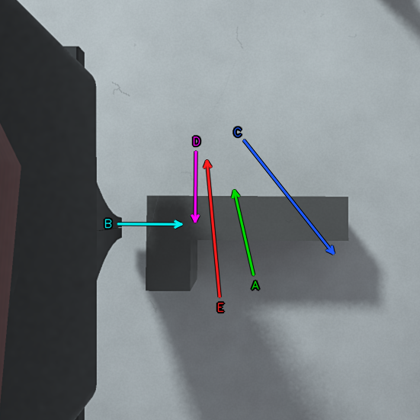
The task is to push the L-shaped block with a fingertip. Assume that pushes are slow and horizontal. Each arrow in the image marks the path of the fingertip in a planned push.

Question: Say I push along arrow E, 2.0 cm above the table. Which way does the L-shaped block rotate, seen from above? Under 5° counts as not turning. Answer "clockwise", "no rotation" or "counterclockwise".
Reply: clockwise

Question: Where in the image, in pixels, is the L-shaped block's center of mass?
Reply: [231, 226]
